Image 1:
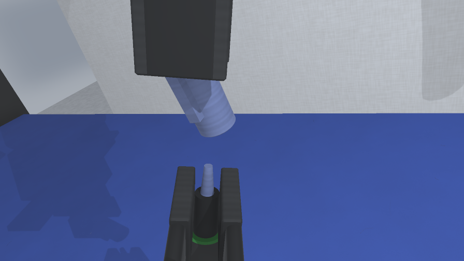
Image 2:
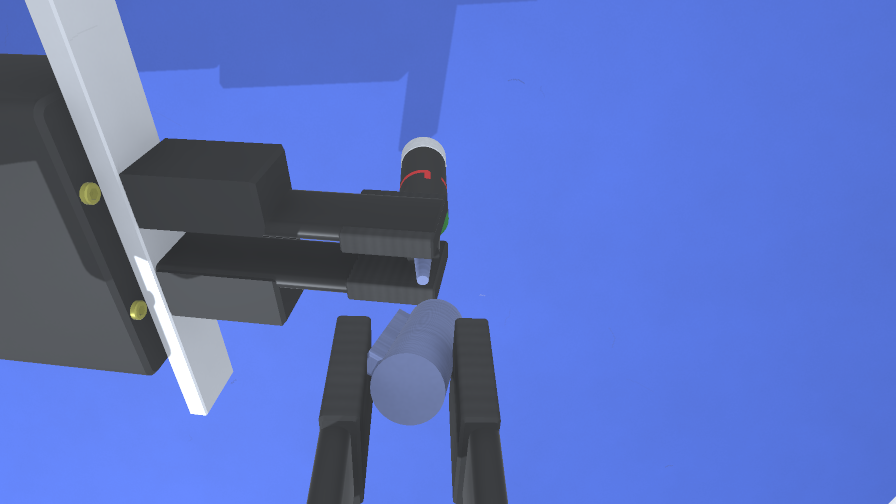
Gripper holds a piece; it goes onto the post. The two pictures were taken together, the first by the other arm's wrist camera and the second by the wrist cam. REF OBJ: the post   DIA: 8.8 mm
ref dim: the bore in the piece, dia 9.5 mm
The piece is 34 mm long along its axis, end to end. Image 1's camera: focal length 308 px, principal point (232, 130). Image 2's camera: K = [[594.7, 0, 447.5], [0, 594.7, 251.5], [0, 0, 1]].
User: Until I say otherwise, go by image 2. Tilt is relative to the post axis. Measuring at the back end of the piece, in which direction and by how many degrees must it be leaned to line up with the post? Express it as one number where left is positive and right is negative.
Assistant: -8.1°

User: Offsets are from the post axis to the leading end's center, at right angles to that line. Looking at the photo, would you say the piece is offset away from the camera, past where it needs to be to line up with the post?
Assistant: Yes

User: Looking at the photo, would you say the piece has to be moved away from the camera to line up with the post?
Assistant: No

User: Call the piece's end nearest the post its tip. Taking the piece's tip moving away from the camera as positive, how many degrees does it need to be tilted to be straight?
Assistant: -25.5°

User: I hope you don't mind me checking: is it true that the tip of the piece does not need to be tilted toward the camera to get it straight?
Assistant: No
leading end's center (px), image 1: (217, 125)
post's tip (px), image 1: (208, 165)
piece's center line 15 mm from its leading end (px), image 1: (196, 82)
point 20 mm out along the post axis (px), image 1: (210, 104)
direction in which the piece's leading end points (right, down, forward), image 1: [0.36, 0.78, 0.51]
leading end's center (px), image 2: (436, 325)
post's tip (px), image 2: (422, 280)
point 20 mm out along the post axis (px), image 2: (422, 343)
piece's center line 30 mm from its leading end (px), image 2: (411, 380)
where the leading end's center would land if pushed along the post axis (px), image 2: (435, 288)
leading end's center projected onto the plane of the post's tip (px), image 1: (216, 161)

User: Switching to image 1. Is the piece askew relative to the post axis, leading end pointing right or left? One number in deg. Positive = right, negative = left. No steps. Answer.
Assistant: +25.4

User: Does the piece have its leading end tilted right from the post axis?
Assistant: yes

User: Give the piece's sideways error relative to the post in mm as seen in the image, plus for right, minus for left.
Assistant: +2.3 mm
